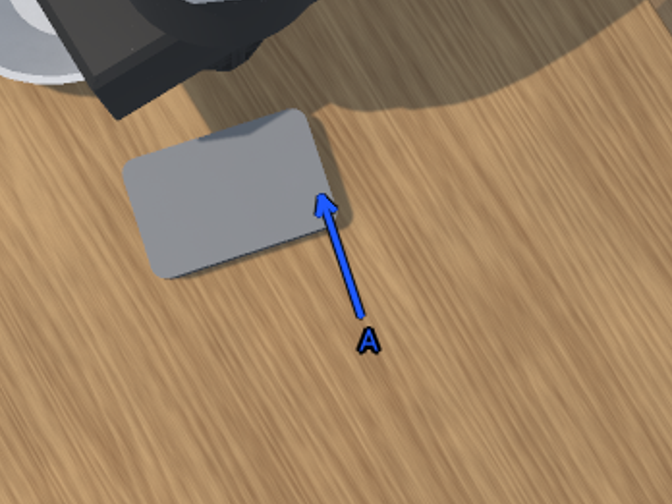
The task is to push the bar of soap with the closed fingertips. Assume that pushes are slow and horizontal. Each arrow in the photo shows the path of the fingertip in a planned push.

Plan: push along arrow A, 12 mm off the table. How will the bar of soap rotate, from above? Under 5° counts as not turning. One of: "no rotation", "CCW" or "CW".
CCW
